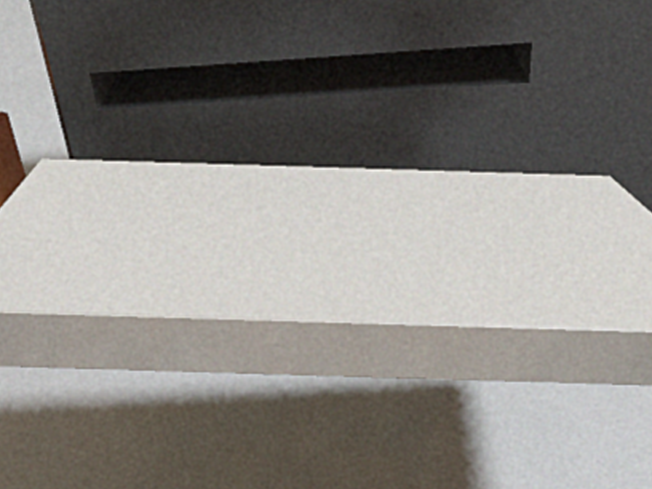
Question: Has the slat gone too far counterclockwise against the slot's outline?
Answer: No
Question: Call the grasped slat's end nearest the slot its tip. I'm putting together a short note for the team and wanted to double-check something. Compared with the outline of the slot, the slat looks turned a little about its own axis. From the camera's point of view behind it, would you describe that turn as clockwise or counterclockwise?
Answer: Clockwise
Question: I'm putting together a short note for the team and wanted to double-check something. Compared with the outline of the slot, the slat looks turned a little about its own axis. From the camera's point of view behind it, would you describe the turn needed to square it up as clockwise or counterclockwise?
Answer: Counterclockwise
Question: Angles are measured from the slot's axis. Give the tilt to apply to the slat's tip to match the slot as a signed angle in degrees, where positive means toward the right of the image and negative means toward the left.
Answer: +3°
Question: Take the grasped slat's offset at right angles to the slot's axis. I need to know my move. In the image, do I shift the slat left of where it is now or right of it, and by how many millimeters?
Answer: Left of it, 3 mm
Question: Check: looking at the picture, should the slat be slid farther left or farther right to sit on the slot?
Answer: Farther left
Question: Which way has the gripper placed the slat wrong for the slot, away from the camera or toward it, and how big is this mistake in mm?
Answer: Toward the camera, 1 mm.
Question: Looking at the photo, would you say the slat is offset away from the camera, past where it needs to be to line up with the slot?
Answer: No
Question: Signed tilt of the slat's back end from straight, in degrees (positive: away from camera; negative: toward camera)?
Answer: -11°
